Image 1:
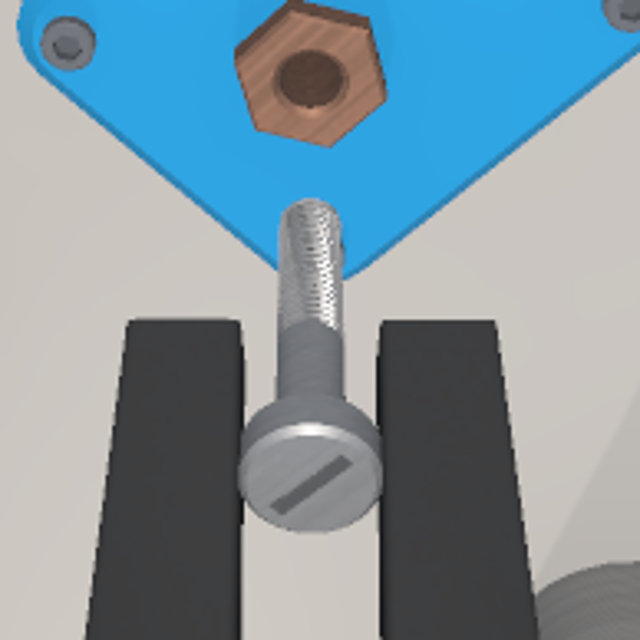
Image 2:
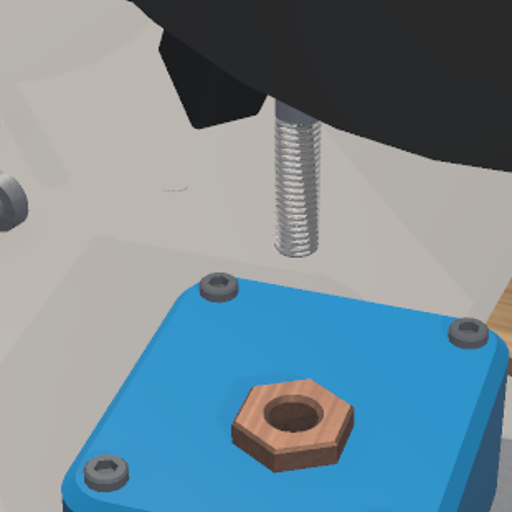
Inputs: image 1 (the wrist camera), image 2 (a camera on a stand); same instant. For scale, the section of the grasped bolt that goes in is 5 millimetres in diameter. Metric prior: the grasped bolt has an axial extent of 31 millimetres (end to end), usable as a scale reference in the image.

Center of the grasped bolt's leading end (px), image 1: (310, 222)
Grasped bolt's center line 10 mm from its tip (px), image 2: (297, 166)
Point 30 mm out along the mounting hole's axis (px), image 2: (296, 190)

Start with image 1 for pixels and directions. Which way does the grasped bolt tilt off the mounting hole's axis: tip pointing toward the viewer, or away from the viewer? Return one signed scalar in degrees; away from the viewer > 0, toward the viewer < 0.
0
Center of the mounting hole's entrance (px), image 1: (310, 83)
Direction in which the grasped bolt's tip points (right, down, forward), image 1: [0.04, -0.57, 0.82]
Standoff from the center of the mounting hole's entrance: 23 mm

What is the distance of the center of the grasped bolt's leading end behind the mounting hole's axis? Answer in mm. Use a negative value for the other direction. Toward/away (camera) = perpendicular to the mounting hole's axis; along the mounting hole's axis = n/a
0
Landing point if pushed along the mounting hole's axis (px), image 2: (293, 413)
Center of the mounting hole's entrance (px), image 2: (293, 413)
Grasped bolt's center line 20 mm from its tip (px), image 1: (310, 377)
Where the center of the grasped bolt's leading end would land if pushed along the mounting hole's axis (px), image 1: (310, 84)
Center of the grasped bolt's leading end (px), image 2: (296, 246)
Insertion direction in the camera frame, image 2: [-0.02, 0.84, 0.55]

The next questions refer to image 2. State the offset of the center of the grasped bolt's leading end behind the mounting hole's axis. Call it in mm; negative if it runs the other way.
0
